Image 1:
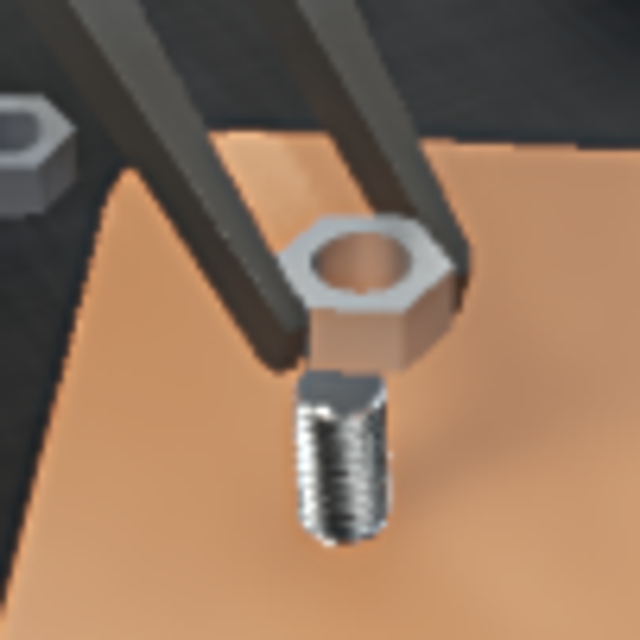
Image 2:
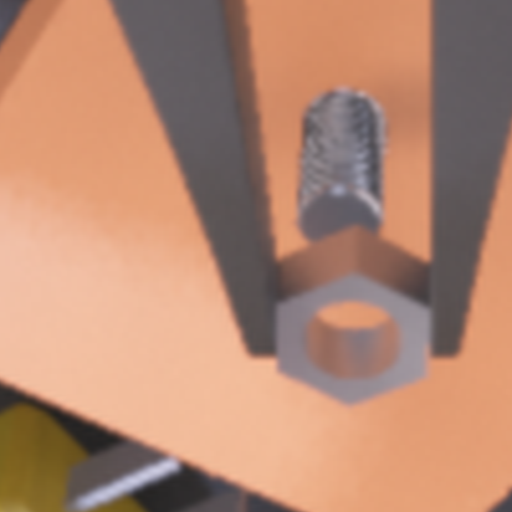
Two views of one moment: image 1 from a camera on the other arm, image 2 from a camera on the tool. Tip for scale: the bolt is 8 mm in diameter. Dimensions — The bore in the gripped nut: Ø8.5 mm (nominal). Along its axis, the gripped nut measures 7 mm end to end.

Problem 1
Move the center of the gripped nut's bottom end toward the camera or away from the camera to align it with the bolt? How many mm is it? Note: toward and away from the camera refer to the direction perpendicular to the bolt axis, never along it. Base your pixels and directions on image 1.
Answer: 0.9 mm away
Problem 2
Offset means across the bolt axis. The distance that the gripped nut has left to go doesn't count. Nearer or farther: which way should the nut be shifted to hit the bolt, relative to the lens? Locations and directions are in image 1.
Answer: Farther
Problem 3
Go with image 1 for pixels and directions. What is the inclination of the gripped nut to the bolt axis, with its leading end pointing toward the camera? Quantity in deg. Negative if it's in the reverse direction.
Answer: 2
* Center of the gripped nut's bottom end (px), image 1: [364, 327]
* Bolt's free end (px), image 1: [340, 385]
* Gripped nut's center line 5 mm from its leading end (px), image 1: [362, 279]
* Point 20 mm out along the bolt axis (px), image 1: [336, 200]
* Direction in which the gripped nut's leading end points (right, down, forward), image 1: [0.08, 0.85, 0.51]
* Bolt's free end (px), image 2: [339, 223]
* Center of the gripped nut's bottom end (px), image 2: [354, 291]
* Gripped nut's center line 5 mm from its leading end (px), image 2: [353, 328]
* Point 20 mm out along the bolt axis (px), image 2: [331, 377]
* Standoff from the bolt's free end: 7.2 mm
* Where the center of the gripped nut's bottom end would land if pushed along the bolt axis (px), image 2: [356, 238]
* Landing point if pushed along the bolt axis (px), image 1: [365, 392]
